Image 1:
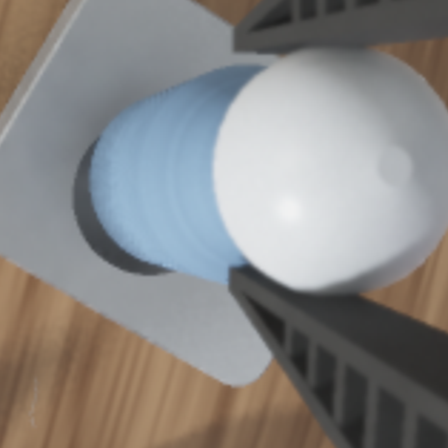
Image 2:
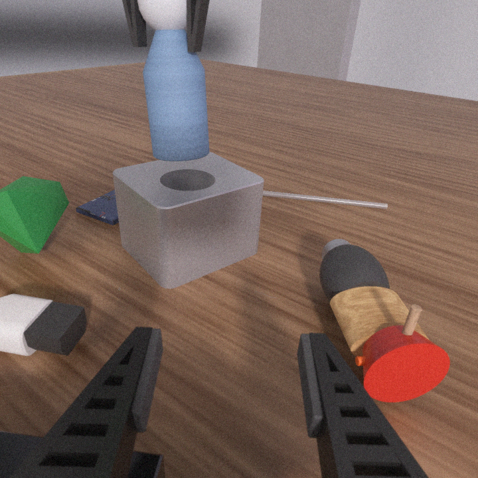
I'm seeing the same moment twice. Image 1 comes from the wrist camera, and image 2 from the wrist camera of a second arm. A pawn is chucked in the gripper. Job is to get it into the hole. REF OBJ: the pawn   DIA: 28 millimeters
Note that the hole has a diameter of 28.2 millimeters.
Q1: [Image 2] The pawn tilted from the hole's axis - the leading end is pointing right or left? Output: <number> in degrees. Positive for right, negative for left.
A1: 4

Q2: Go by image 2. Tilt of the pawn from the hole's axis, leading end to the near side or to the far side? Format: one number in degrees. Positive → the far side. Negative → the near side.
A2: -5

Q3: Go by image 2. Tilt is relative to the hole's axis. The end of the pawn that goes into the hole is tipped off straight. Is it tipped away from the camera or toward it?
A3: toward

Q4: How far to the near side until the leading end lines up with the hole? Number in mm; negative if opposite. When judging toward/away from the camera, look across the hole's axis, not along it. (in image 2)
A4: 3

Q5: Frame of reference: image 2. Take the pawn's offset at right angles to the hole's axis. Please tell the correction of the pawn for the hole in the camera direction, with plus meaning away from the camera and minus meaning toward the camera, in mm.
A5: -3 mm
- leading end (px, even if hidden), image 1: (173, 179)
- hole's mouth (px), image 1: (152, 195)
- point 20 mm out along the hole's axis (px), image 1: (176, 208)
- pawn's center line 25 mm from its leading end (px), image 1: (219, 177)
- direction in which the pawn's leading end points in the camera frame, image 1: [-0.17, 0.08, 0.98]
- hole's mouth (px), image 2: (187, 179)
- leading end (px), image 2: (181, 154)
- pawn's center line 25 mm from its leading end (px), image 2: (176, 101)
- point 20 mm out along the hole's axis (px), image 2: (187, 140)
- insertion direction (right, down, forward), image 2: [-0.05, 0.85, 0.52]
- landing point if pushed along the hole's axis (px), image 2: (182, 177)
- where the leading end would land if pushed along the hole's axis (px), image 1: (159, 173)
